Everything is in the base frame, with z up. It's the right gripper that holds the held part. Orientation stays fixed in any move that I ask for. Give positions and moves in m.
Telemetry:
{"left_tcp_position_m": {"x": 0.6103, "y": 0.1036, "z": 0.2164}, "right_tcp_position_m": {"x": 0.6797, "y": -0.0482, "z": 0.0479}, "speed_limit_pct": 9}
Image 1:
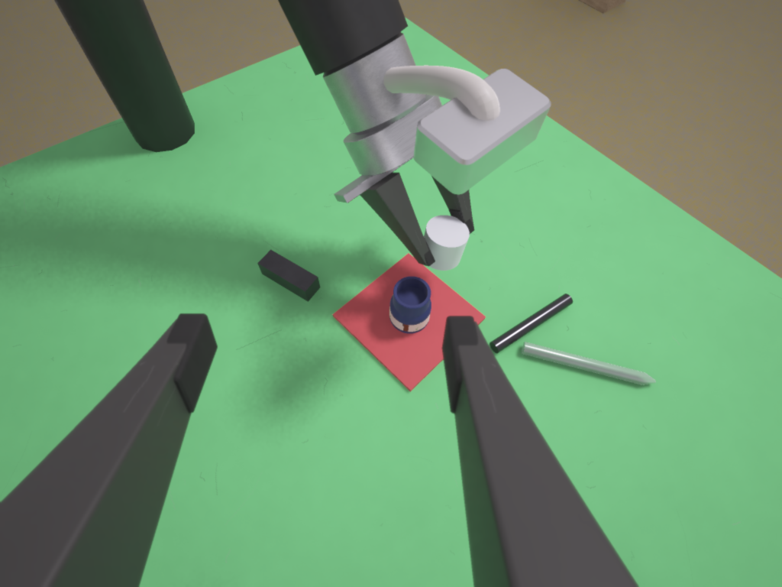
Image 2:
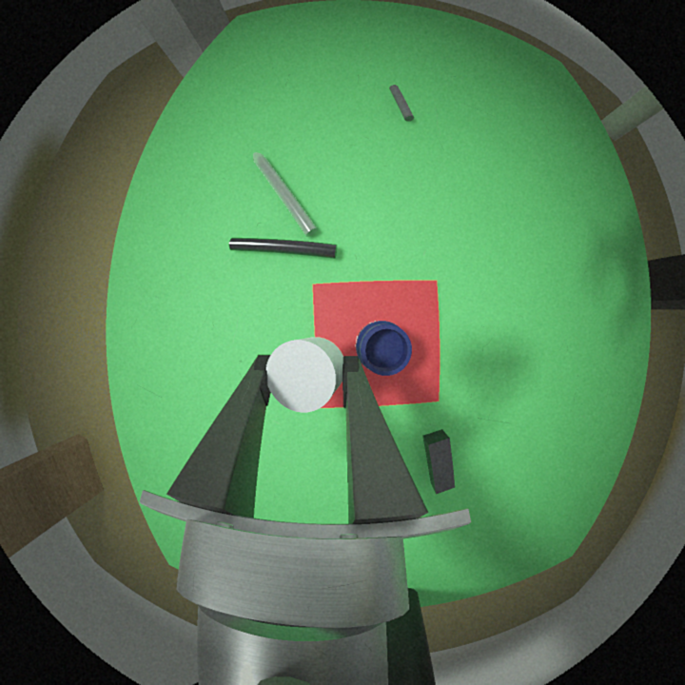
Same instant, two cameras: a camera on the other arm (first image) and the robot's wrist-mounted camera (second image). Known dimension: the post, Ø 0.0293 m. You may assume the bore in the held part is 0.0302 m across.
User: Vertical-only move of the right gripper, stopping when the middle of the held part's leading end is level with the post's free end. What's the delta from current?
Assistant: {"x": 0.0000, "y": 0.0000, "z": -0.0035}

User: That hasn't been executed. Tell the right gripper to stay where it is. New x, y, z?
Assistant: {"x": 0.6797, "y": -0.0482, "z": 0.0479}
